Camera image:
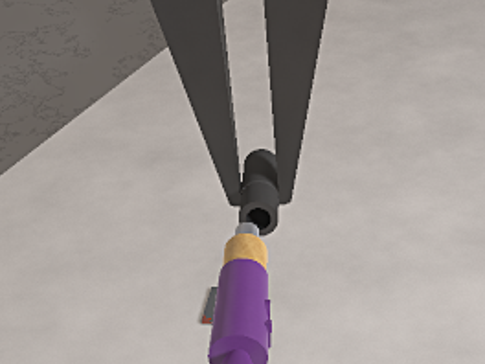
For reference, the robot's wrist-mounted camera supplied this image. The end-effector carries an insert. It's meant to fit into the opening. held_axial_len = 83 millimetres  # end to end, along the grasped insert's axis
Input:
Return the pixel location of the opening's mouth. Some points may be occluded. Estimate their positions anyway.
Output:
(258, 219)
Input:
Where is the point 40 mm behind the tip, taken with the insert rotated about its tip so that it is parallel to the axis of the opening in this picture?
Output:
(239, 332)
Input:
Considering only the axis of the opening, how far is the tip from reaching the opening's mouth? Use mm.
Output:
6.5 mm
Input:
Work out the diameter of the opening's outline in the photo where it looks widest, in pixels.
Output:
25 px
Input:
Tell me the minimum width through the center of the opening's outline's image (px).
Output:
22 px
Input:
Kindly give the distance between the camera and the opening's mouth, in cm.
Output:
20.1 cm
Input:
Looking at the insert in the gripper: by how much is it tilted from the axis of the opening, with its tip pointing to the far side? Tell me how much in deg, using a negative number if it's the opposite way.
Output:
0
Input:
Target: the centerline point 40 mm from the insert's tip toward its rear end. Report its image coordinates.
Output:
(239, 332)
